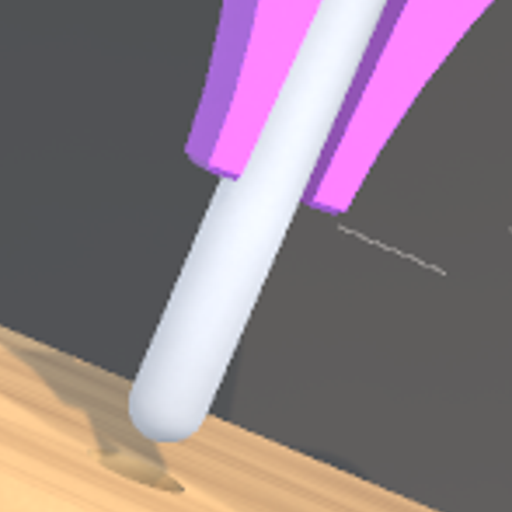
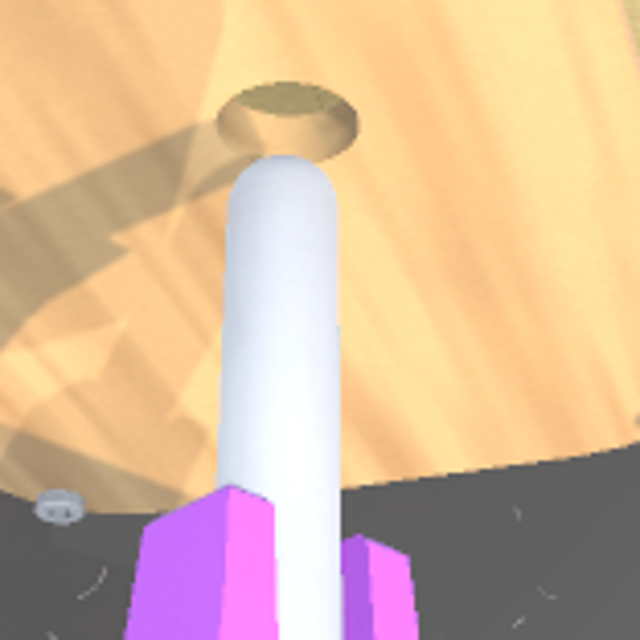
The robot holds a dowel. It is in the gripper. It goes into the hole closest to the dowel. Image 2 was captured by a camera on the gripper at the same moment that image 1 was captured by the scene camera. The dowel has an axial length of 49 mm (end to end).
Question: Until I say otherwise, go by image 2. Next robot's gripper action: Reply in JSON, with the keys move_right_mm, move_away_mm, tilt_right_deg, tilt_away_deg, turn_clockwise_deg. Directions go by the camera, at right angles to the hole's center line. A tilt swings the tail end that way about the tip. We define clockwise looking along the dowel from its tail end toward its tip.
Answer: {"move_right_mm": 0.2, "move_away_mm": 0.2, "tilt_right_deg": 0, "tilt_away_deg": 0, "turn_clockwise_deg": 0}
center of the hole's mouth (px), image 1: (135, 470)
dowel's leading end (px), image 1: (152, 438)
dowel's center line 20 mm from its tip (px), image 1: (237, 242)
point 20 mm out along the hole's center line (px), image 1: (219, 275)
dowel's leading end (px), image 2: (283, 165)
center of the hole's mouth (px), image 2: (287, 125)
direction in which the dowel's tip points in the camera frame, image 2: [0.00, -0.76, 0.65]
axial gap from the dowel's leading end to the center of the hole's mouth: 3 mm
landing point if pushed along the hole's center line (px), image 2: (284, 123)
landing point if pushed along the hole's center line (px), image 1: (138, 471)
